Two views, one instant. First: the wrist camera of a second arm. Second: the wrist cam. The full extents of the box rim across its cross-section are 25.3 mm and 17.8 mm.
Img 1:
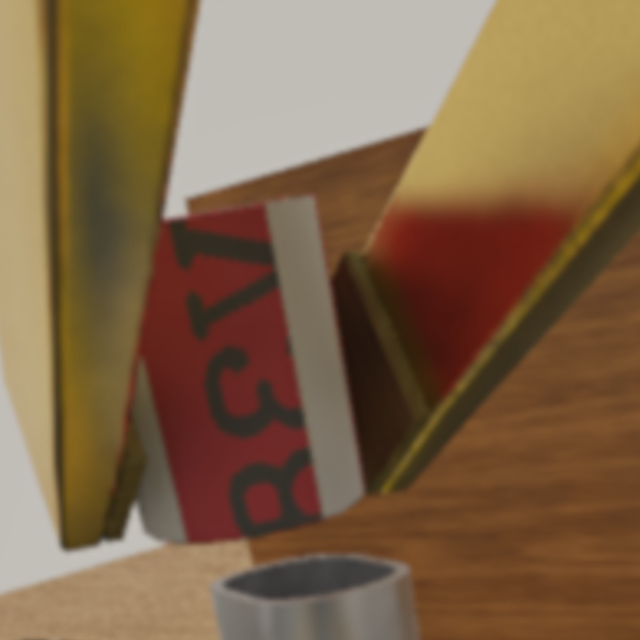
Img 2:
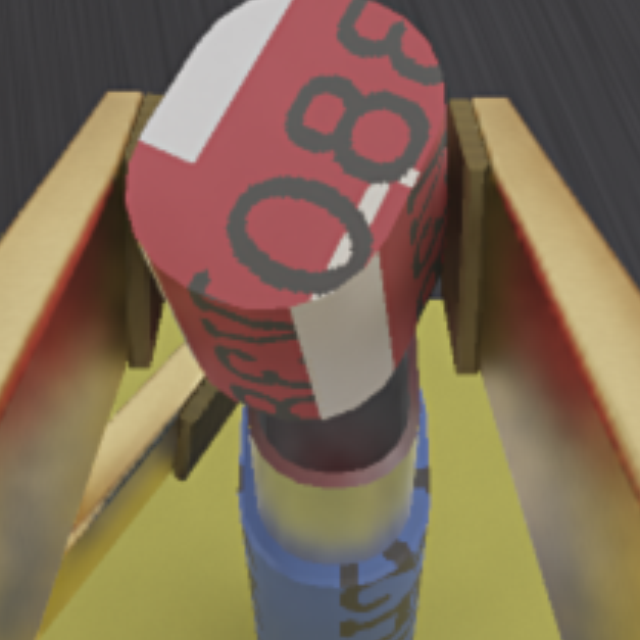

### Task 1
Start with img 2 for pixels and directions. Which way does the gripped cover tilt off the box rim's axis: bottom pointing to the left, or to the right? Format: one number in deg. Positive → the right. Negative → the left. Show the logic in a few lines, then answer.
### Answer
Bottom at (317, 269)
20 mm back along its center line: (297, 182)
If it were straight, that would be at (314, 159)
The difference has a component of 17.4 px to the left
At about 10.86 px/mm, that's 17.4 / 10.86 = 1.6 mm
Its upper end leans asin(1.6 / 20) = 5° that way, so its bottom points to the right
=> 5

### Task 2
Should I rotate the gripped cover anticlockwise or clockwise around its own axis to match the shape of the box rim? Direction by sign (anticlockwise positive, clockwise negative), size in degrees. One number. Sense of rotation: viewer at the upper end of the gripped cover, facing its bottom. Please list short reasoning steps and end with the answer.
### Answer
Across its bottom, its midline runs from (219, 225) to (422, 316)
Matched to the box rim, that would run from (204, 273) to (432, 265)
So it's rolled about 27° clockwise
=> 27

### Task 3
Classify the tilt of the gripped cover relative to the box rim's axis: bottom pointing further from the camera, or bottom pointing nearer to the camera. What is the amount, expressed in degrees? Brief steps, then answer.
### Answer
Bottom at (317, 269)
20 mm back along its center line: (297, 182)
If it were straight, that would be at (314, 159)
The difference has a component of 22.1 px nearer to the camera
At about 9.18 px/mm, that's 22.1 / 9.18 = 2.4 mm
Its upper end leans asin(2.4 / 20) = 7° that way, so its bottom points further from the camera
=> further, 7 degrees

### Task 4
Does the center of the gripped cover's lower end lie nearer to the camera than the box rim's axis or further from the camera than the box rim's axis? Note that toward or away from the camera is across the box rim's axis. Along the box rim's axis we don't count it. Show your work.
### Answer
Img 2: bottom at (317, 269), box rim at (333, 366)
Img 1: bottom at (256, 497), box rim at (307, 576)
Let g be the gap along the axis, d the offset away from img 2's camera, and s the offset to the right in img 2
s ≈ -1.5 mm
In img 2 it looks 9.5 mm out along the axis: 0.44 g + 0.9 d + 0.01 s = 9.5
In img 1 it looks 9.4 mm out along the axis: 0.98 g + 0.17 d + 0.08 s = 9.4
Solving: g = 8.6 mm, d = 6.4 mm
=> further

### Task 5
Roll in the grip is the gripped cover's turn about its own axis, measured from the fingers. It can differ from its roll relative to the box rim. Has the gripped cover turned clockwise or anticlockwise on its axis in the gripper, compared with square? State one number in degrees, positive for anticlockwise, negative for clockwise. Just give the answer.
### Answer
-26
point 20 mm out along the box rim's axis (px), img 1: (274, 386)
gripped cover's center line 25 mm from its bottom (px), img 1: (205, 256)
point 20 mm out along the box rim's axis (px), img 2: (332, 268)
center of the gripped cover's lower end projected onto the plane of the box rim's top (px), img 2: (318, 310)
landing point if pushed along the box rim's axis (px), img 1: (270, 573)
